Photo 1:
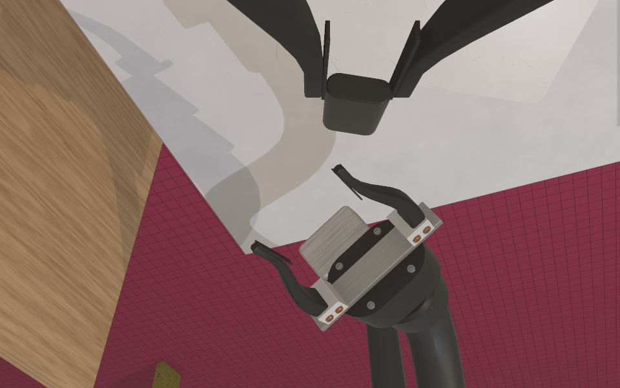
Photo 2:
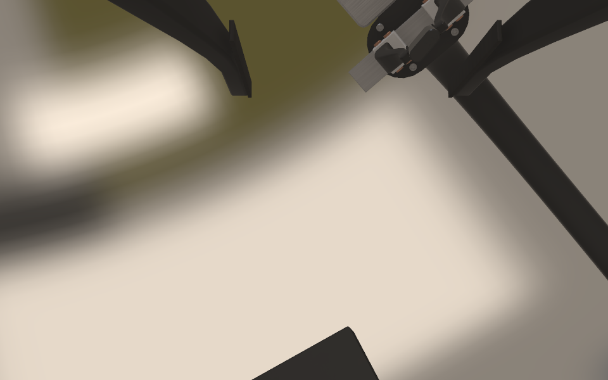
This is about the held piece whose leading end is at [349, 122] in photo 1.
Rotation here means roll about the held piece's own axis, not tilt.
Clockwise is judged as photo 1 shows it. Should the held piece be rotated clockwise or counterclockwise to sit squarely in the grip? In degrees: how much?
9° counterclockwise

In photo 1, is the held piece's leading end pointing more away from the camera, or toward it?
away
